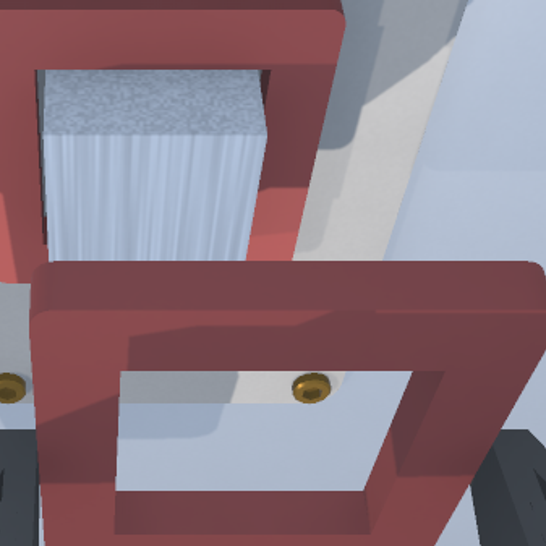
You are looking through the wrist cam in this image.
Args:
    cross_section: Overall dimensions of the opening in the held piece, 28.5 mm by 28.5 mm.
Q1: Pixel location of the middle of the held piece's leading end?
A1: (255, 415)

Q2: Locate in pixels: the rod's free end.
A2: (149, 220)

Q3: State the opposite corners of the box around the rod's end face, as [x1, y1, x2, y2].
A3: [43, 135, 267, 292]

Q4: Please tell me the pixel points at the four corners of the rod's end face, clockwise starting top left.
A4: (43, 135), (267, 135), (239, 292), (50, 292)

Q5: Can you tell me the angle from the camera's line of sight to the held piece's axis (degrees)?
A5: 53.7°

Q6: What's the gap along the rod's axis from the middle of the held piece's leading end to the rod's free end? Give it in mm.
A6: 35.6 mm

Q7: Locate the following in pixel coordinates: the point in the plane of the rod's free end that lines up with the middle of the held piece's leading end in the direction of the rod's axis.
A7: (229, 179)

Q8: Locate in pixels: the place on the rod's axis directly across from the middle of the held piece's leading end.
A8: (160, 451)

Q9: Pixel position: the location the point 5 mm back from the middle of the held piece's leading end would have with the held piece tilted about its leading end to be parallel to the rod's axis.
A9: (259, 455)

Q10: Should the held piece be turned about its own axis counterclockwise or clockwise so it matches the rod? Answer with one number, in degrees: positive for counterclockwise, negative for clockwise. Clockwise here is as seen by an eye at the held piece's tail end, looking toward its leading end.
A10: 0.0

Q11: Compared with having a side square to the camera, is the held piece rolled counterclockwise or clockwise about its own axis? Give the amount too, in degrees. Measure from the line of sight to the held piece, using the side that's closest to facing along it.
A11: clockwise, 11.4°

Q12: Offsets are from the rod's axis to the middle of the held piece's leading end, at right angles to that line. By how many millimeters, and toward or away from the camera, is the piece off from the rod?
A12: 5.2 mm toward the camera.

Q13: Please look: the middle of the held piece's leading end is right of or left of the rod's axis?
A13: right

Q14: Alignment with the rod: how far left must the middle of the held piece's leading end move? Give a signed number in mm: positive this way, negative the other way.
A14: +10.2

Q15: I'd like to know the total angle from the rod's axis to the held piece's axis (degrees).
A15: 0.0°
